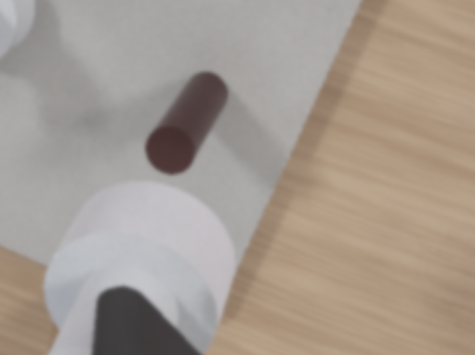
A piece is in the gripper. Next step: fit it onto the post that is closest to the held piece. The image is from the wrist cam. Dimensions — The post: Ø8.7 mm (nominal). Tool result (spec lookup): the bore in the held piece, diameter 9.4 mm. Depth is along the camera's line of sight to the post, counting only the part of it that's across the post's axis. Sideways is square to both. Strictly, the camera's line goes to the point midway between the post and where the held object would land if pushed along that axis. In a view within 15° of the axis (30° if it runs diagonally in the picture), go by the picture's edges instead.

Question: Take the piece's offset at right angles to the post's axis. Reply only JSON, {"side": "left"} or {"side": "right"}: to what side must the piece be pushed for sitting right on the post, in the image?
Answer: {"side": "left"}
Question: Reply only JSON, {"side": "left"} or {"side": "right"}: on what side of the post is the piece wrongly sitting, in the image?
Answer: {"side": "right"}
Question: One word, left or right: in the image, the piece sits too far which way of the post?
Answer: right
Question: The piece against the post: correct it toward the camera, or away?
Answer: away
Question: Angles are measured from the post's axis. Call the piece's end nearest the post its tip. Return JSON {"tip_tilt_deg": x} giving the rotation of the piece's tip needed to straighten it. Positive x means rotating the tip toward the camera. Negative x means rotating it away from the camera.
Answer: {"tip_tilt_deg": -7}
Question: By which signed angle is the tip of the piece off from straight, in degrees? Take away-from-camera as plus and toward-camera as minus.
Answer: -7°
